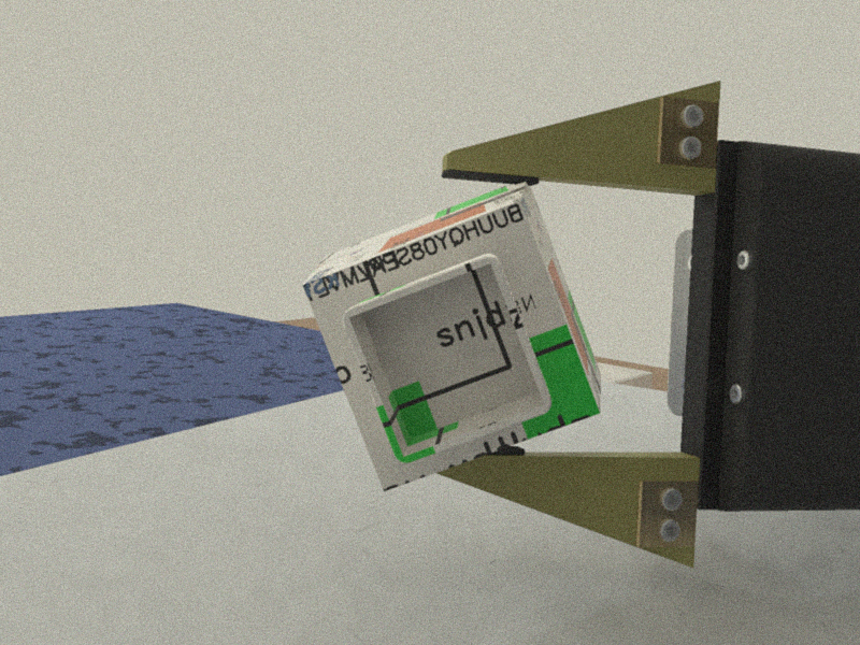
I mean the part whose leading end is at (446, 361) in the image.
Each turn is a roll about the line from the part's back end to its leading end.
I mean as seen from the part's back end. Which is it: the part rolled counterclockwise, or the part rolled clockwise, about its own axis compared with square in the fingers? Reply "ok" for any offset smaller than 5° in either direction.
Clockwise
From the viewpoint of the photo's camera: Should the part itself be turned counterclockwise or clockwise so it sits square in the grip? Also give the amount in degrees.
Clockwise, 24°
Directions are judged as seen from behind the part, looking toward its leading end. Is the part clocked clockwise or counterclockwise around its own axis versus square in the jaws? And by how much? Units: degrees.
Clockwise, 24°
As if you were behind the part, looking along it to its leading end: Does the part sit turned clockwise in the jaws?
Yes
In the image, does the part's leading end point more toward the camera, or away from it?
Toward
